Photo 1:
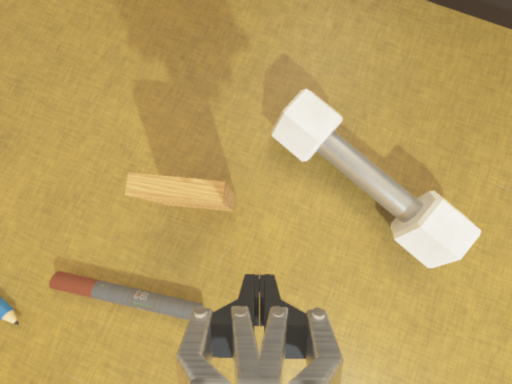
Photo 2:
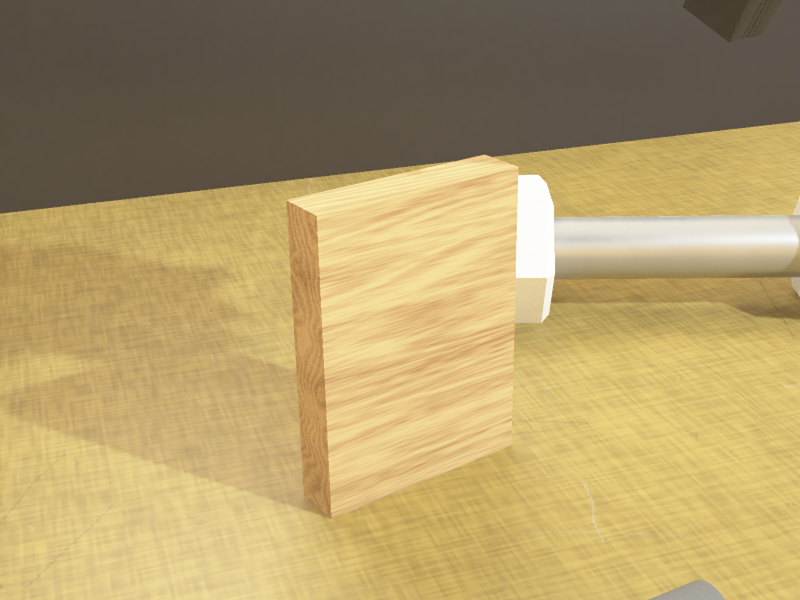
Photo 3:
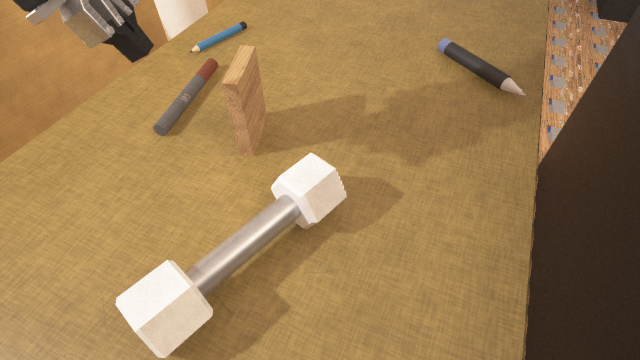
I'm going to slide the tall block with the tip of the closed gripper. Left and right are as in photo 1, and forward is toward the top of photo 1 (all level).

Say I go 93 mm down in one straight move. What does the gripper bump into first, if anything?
Nothing
